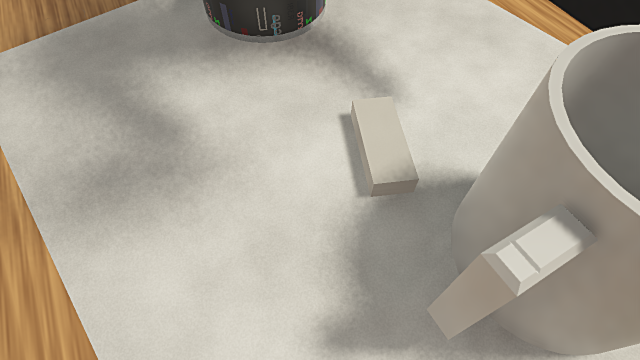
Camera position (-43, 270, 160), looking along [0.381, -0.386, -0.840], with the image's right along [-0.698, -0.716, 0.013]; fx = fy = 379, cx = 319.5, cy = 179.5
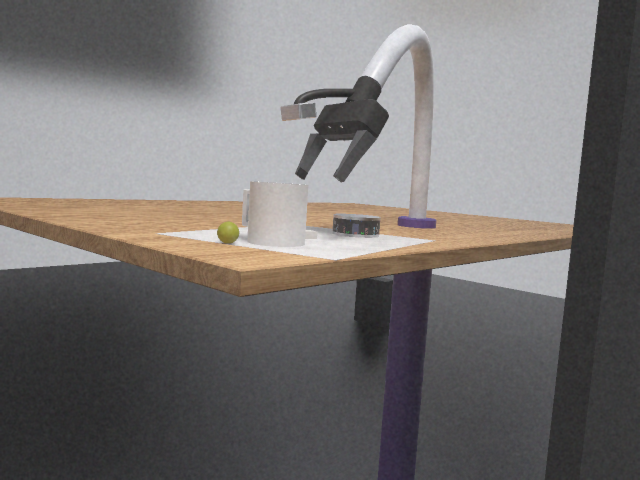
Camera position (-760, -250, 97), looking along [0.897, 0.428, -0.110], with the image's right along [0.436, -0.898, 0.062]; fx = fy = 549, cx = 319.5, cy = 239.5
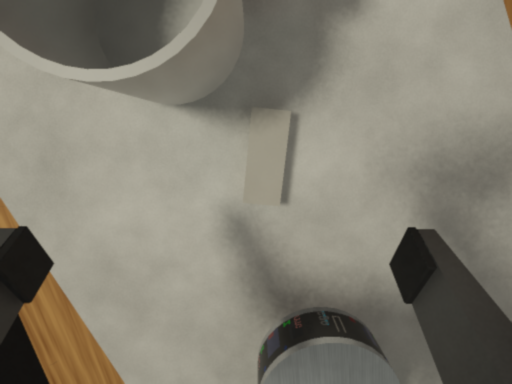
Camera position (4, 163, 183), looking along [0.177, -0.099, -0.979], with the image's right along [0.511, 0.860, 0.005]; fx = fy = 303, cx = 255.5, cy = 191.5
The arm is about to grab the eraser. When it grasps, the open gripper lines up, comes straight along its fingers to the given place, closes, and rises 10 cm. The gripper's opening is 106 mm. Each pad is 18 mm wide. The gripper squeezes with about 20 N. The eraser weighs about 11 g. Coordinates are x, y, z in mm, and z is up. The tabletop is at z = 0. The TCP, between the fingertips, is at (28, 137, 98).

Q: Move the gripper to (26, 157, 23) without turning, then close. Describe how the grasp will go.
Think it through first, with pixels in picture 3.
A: Open fingertips: (166, 172) and (364, 172)
Their height above the table: 23 mm
Way in: clear.
Between the pads: nothing. They close 8 mm short of it.
Answer: The fingers miss it, and close on air.
